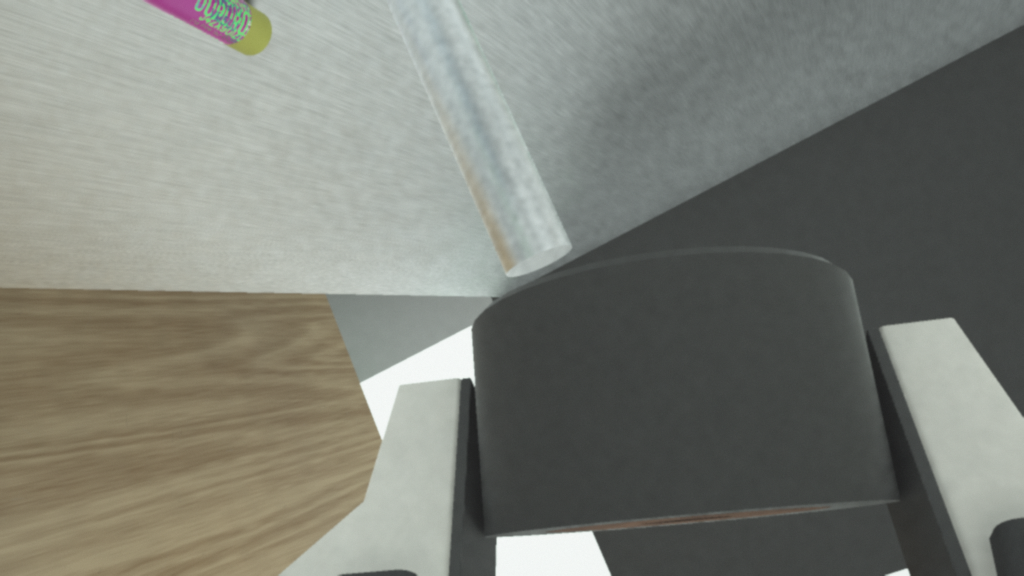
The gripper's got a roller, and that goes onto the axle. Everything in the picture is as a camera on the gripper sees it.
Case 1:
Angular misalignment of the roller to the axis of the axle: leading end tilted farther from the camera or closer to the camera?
farther
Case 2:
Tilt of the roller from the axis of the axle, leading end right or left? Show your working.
Leading end at (655, 310)
20 mm back along its center line: (684, 519)
If it were straight, that would be at (745, 502)
The difference has a component of 63.4 px left
At about 10.84 px/mm, that's 63.4 / 10.84 = 5.8 mm
Its back end leans asin(5.8 / 20) = 17° that way, so its leading end points right
Final answer: right
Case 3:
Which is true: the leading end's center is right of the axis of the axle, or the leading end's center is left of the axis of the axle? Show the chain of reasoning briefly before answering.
Leading end at (655, 310), axle at (539, 261)
Gap along the axis ≈ 10.8 mm
Pushed straight on, it lands at (609, 213)
Its miss has a component of 83.5 px right
Scale that way ≈ 9.47 px/mm
Offset = 83.5 / 9.47 = 8.8 mm
Final answer: right
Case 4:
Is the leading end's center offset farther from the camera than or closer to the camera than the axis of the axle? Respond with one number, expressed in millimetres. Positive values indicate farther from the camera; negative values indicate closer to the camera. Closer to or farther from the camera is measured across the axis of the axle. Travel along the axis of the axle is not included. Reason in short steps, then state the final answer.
Leading end at (655, 310), axle at (539, 261)
Gap along the axis ≈ 10.8 mm
Pushed straight on, it lands at (609, 213)
Its miss has a component of 14.0 px closer to the camera
Scale that way ≈ 1.99 px/mm
Offset = 14.0 / 1.99 = 7.0 mm
Final answer: -7.0
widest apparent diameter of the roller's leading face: 381 px
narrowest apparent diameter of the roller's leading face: 101 px
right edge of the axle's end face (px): (572, 246)
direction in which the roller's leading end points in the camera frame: [-0.08, -0.95, 0.31]
